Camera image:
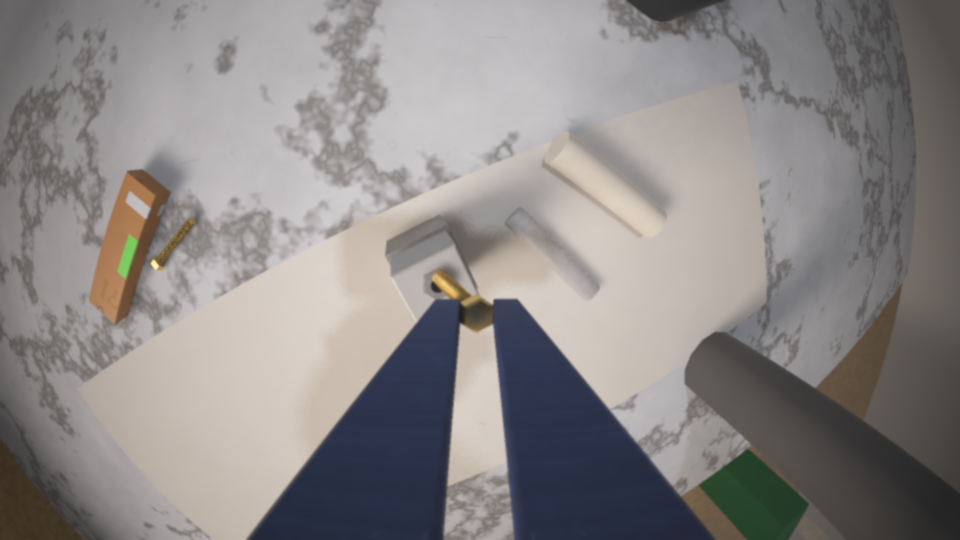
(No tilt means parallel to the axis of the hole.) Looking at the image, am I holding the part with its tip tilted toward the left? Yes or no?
Yes
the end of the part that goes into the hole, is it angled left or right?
left
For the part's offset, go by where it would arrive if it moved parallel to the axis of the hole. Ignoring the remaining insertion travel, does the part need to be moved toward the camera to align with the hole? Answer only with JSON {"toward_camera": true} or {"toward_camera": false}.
{"toward_camera": false}
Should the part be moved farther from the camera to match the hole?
Yes
